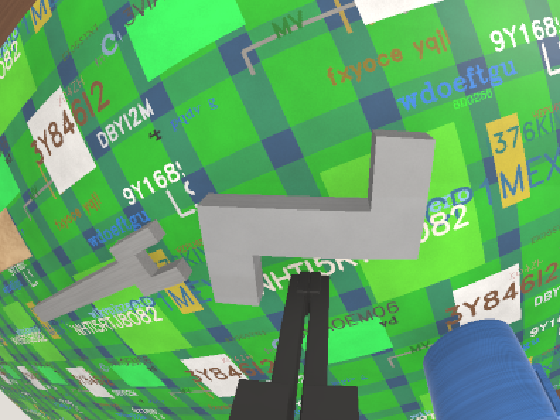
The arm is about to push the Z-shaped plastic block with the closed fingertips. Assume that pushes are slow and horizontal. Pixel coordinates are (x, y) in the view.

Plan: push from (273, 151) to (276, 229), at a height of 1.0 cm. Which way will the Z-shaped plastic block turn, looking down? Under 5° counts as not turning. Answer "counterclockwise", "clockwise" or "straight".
counterclockwise
